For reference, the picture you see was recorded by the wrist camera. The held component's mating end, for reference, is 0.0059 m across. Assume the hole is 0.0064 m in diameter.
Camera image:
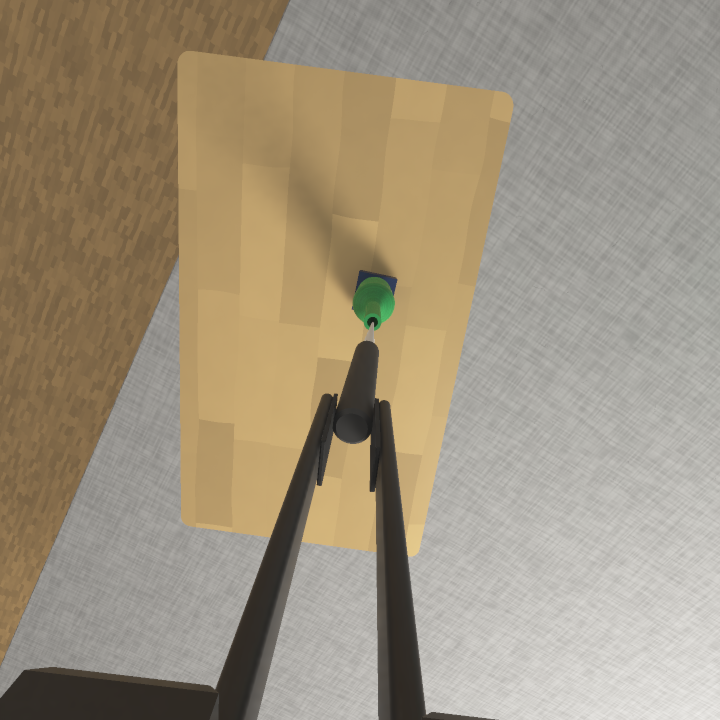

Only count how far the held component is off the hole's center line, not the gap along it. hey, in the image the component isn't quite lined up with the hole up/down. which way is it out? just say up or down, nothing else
up
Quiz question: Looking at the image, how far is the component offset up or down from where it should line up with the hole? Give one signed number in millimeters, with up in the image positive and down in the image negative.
+2 mm
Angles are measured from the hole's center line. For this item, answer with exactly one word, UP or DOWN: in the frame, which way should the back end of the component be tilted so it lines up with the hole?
UP
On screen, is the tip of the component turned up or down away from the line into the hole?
up
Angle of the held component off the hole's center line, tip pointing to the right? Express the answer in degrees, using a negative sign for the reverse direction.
2
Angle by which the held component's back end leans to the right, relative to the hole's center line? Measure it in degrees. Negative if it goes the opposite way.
-2
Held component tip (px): (372, 323)
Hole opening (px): (372, 322)
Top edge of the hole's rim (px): (372, 316)
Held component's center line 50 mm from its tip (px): (367, 349)
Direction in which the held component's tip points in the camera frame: [0.07, -0.30, 0.95]
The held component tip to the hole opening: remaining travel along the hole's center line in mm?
Unclear when looking along the axis: about 9 to 32 mm. A look from the side would settle it.
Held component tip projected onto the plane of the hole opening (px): (373, 318)
